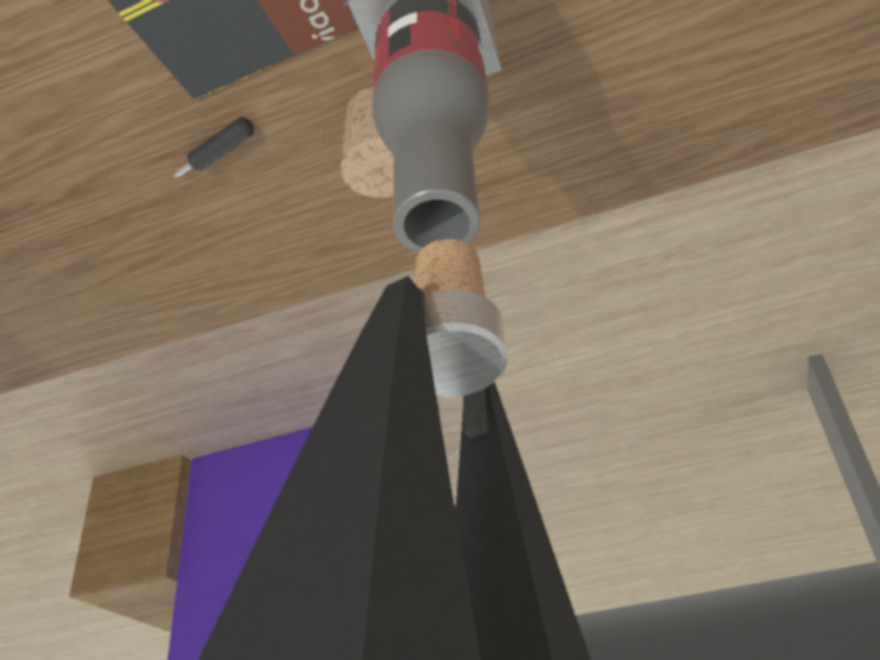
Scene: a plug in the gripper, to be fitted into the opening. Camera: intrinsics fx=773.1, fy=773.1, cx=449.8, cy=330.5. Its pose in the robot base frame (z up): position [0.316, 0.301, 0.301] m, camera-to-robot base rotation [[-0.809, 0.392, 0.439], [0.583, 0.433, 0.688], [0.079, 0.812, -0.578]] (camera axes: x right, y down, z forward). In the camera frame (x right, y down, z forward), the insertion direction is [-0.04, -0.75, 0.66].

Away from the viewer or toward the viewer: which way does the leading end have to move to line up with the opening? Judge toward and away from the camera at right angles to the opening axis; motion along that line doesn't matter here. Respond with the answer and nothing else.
Away
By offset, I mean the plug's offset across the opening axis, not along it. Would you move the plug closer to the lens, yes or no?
No
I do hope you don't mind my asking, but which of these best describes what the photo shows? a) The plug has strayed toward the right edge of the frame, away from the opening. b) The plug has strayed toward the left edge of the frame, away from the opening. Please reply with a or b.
a
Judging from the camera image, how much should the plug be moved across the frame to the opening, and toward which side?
2.0 mm toward the left
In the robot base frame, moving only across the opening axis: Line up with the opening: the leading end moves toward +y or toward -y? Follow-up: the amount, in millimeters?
+y, 2.7 mm
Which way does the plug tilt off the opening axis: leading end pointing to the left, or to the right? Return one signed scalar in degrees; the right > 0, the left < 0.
1
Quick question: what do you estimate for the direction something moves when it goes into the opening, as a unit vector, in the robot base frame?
[0.03, 0.11, -0.99]
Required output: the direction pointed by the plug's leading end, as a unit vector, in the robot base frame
[0.04, 0.13, -0.99]
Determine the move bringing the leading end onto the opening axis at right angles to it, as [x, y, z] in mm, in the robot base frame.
[4.3, 2.7, 0.4]
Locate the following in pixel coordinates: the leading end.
(447, 264)
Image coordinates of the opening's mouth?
(436, 225)
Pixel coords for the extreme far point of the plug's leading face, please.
(448, 287)
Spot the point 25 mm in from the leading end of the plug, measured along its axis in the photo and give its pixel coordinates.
(451, 349)
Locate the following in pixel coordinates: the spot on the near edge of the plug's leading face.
(446, 239)
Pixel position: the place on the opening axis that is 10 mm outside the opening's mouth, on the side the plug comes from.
(438, 253)
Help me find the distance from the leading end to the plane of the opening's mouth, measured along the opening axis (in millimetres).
18.4 mm
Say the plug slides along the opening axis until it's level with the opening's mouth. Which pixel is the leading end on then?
(444, 209)
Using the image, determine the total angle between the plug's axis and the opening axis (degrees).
1°
